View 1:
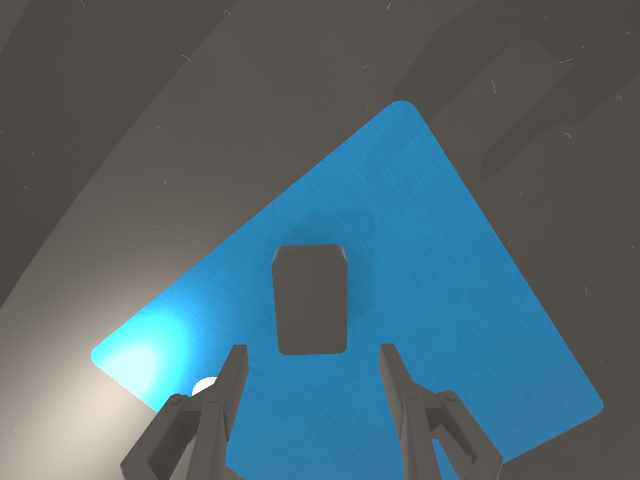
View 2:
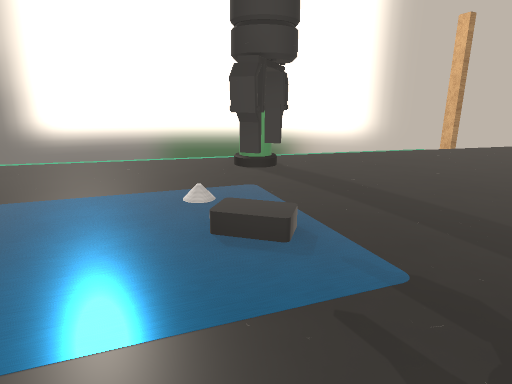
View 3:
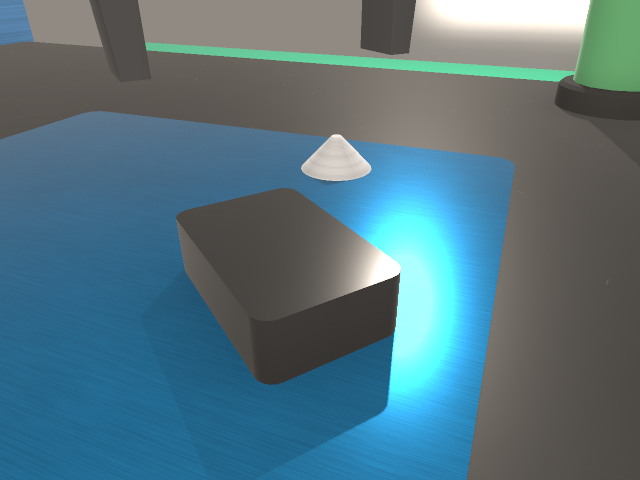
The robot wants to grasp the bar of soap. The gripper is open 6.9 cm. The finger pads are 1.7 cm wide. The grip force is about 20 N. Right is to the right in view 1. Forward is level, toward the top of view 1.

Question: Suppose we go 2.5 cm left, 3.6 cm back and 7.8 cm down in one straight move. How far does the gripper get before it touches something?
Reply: About 7.0 cm
